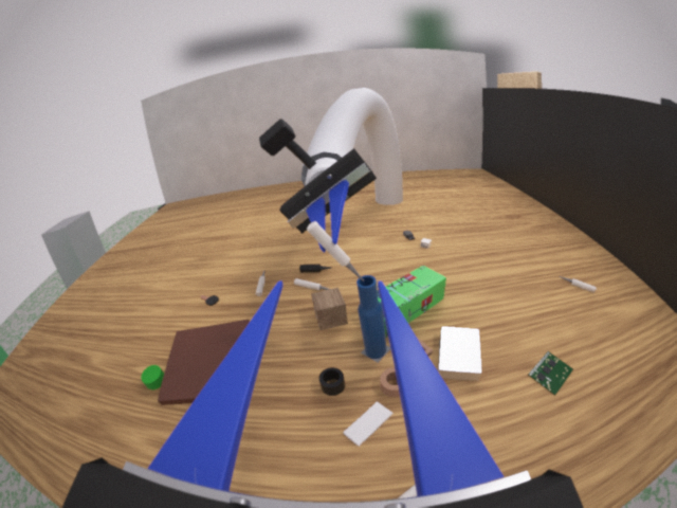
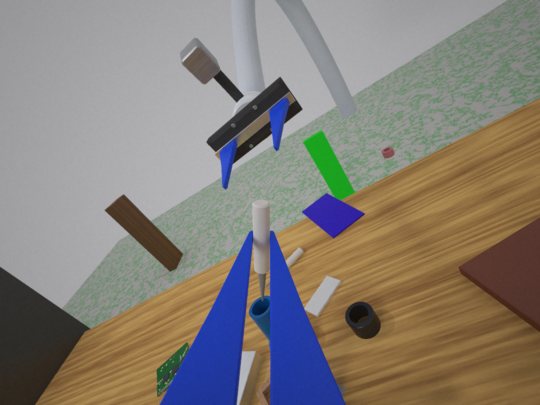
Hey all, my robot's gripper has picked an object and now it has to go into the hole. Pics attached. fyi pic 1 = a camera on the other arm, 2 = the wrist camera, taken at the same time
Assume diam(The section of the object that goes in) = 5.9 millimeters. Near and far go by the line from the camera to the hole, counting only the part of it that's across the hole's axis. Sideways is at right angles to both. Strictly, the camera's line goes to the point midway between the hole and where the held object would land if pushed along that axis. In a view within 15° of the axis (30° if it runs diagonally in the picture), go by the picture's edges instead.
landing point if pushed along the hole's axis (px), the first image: (363, 282)
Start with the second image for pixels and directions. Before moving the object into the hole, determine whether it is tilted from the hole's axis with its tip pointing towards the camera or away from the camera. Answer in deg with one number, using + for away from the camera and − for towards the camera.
15
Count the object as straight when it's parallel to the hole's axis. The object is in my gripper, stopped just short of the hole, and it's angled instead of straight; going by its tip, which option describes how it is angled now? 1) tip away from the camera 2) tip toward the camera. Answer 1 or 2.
1
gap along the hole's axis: 2.7 mm
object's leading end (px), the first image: (363, 280)
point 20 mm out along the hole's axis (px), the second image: (245, 286)
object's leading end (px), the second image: (262, 300)
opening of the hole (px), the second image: (260, 306)
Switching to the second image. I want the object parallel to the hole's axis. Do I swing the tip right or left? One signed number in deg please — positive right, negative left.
24
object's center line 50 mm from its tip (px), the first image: (328, 244)
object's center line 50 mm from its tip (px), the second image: (261, 237)
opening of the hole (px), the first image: (366, 281)
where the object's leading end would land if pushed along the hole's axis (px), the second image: (264, 303)
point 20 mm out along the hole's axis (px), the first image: (363, 264)
